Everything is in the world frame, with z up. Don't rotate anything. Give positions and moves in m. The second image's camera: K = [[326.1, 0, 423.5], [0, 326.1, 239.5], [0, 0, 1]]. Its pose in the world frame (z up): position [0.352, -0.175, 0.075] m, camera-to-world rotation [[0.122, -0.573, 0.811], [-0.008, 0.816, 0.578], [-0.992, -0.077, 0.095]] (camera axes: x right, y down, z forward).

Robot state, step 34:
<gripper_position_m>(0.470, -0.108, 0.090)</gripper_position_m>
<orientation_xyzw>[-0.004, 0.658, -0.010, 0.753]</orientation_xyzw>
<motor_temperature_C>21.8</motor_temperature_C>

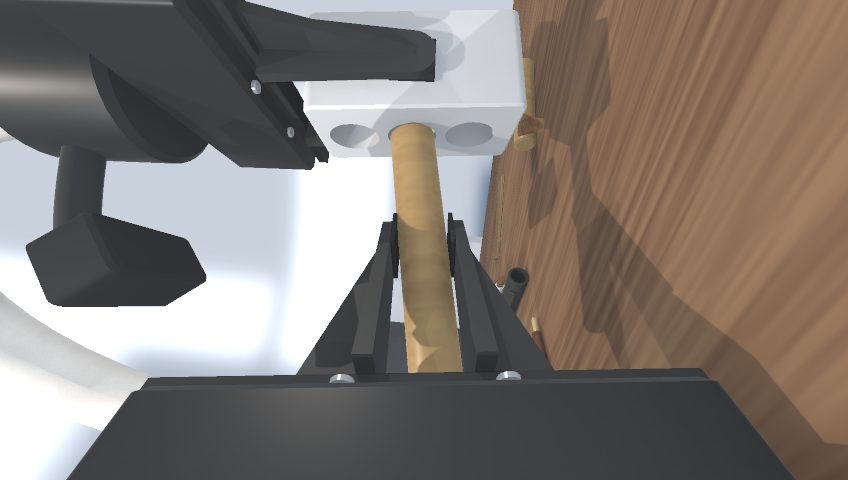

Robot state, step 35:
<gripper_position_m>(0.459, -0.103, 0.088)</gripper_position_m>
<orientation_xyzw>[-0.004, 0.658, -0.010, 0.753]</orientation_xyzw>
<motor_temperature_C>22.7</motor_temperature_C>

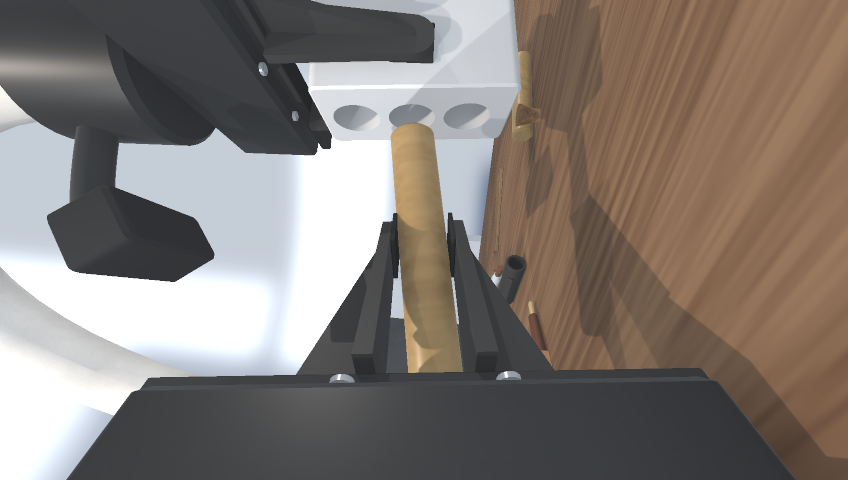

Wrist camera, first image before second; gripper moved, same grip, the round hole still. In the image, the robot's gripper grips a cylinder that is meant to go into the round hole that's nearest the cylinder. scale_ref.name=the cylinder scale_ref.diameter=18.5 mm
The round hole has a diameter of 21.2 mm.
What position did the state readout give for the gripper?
(0.459, -0.103, 0.088)
